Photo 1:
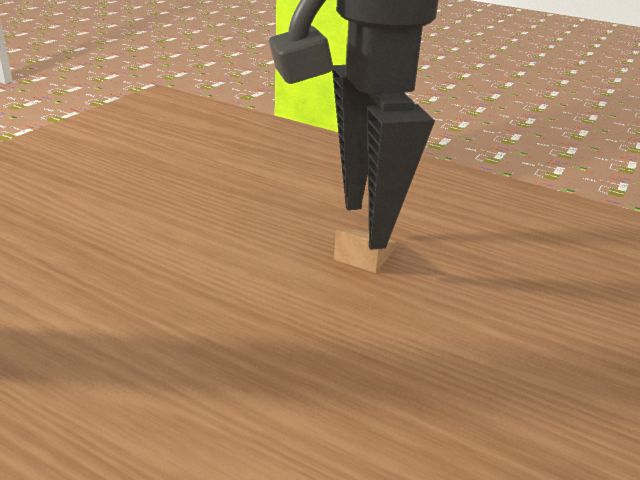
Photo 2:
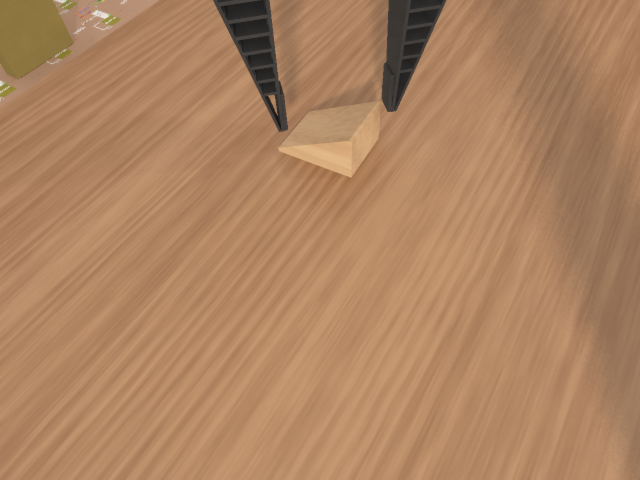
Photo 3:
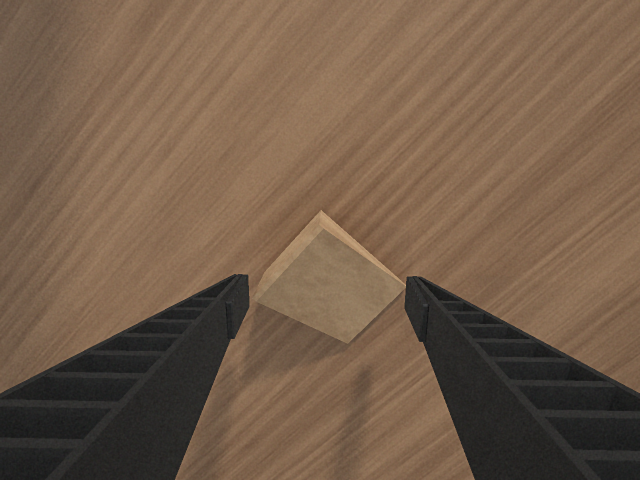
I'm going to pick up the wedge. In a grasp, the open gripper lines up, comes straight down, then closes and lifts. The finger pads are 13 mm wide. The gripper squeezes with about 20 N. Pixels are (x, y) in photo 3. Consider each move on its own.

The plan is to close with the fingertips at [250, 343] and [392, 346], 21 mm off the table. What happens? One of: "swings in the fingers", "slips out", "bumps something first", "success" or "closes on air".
closes on air

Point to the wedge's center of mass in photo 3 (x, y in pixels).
[323, 276]

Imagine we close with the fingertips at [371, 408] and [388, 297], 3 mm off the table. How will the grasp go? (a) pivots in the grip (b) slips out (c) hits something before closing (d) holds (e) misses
c
